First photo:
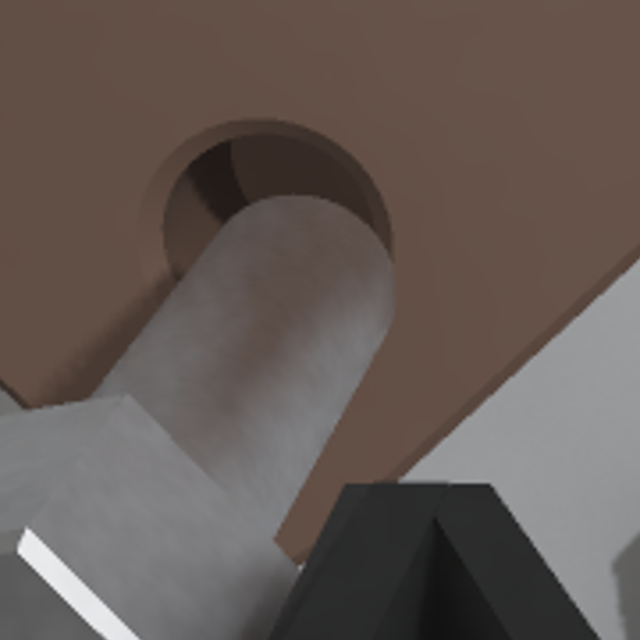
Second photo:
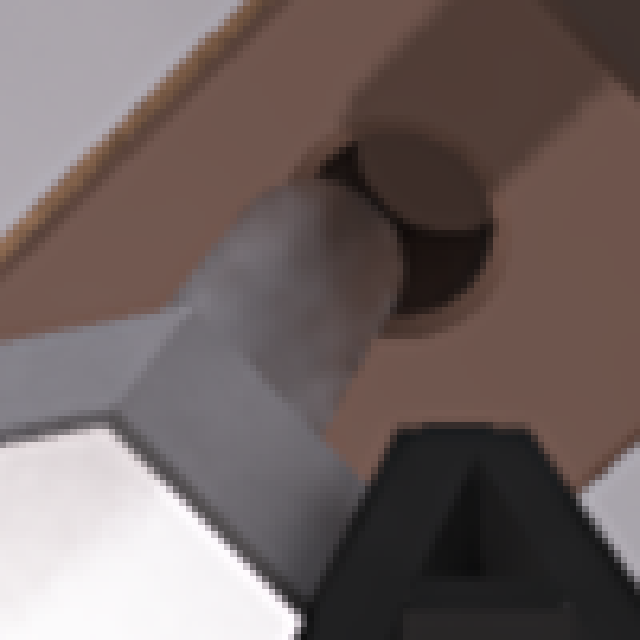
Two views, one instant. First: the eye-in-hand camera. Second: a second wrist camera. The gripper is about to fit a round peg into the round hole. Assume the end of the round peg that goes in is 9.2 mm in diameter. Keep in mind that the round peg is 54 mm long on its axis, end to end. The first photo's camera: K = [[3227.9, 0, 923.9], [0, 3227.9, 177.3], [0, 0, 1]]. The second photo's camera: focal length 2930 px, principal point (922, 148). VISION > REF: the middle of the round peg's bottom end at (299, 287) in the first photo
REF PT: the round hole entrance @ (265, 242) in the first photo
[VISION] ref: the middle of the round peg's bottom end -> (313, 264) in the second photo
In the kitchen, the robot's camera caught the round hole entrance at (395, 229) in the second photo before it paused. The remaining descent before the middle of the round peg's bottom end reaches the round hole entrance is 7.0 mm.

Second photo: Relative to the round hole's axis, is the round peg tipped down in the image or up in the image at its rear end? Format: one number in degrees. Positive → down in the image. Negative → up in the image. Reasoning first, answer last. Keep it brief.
Tip at (313, 264)
30 mm back along its center line: (185, 459)
If it were straight, that would be at (170, 477)
The difference has a component of 17.0 px up in the image
At about 22.38 px/mm, that's 17.0 / 22.38 = 0.8 mm
Its rear end leans asin(0.8 / 30) = 2° that way, so its tip points down in the image
Final answer: -2
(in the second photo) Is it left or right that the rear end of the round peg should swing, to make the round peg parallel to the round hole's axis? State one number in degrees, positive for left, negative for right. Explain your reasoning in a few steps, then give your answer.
Tip at (313, 264)
30 mm back along its center line: (185, 459)
If it were straight, that would be at (170, 477)
The difference has a component of 16.0 px right
At about 23.81 px/mm, that's 16.0 / 23.81 = 0.7 mm
Its rear end leans asin(0.7 / 30) = 1° that way, so its tip points left
Final answer: +1
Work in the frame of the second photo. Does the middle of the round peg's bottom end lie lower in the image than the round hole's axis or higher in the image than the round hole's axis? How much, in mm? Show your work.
Tip at (313, 264), round hole at (395, 229)
Gap along the axis ≈ 7.0 mm
Pushed straight in, it lands at (339, 226)
Its miss has a component of 3.3 px up in the image
Scale that way ≈ 17.7 px/mm
Offset = 3.3 / 17.7 = 0.2 mm
Final answer: 0.2 mm higher
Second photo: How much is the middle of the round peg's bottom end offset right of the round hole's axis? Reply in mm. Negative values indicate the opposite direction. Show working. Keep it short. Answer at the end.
Tip at (313, 264), round hole at (395, 229)
Gap along the axis ≈ 7.0 mm
Pushed straight in, it lands at (339, 226)
Its miss has a component of 55.4 px left
Scale that way ≈ 18.44 px/mm
Offset = 55.4 / 18.44 = 3.0 mm
Final answer: -3.0
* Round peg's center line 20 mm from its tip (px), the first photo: (198, 441)
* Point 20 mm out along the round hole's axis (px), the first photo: (173, 371)
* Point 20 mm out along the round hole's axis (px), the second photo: (322, 349)
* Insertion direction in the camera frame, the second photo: [0.00, -0.26, 0.97]
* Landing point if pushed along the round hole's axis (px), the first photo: (326, 246)
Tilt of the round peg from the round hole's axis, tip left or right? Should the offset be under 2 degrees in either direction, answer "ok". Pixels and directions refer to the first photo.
ok
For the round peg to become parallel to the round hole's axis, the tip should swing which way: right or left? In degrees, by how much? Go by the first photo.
1 degree left
